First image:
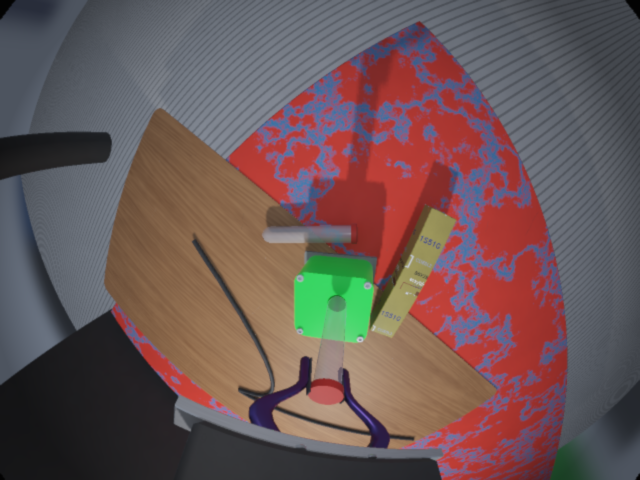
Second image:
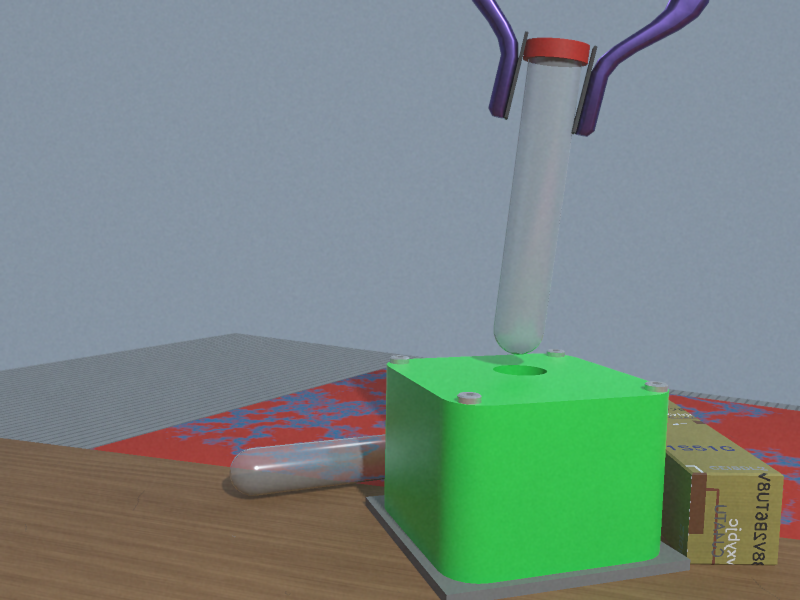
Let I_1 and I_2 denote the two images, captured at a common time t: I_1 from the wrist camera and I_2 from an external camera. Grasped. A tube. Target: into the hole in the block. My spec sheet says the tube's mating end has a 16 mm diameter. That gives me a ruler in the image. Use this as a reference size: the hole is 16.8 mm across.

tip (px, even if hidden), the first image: [337, 300]
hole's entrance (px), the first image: [336, 303]
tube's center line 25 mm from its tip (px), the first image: [335, 319]
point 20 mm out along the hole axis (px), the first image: [333, 315]
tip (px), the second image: [515, 353]
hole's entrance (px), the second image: [519, 370]
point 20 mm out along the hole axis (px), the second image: [522, 306]
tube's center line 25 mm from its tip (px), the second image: [526, 275]
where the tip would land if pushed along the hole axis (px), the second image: [515, 366]
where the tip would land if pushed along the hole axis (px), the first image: [338, 298]
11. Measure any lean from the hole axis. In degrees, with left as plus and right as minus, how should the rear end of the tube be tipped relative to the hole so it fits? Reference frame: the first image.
+4°
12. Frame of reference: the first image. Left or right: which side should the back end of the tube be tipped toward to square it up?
Left
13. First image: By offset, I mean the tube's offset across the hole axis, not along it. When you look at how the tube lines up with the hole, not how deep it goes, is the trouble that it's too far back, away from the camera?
No
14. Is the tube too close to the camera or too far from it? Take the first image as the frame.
Too close
